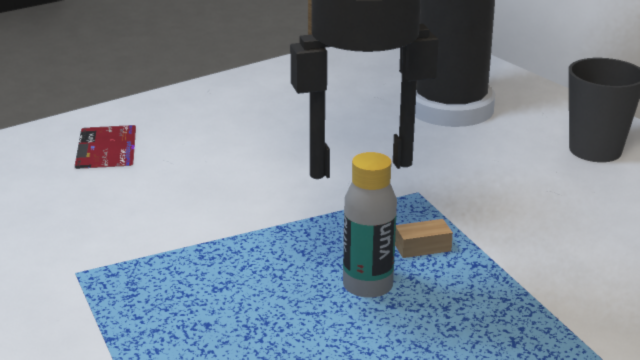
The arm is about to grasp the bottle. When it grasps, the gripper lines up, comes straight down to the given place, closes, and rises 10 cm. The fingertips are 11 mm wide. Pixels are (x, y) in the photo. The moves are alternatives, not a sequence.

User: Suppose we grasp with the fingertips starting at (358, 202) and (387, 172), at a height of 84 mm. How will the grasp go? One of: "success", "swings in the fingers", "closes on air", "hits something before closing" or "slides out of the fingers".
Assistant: success

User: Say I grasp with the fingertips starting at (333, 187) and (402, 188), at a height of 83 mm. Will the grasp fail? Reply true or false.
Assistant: false

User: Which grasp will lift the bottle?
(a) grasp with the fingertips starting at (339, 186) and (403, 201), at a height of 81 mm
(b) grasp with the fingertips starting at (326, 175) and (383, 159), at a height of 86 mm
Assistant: (a)

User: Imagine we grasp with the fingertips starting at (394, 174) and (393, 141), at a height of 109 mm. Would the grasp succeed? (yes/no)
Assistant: no

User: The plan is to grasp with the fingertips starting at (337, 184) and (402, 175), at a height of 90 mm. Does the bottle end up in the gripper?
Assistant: Yes.

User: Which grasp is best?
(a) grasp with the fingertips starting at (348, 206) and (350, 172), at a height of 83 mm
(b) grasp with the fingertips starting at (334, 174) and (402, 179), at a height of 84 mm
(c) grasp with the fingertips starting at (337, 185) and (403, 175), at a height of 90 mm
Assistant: (c)
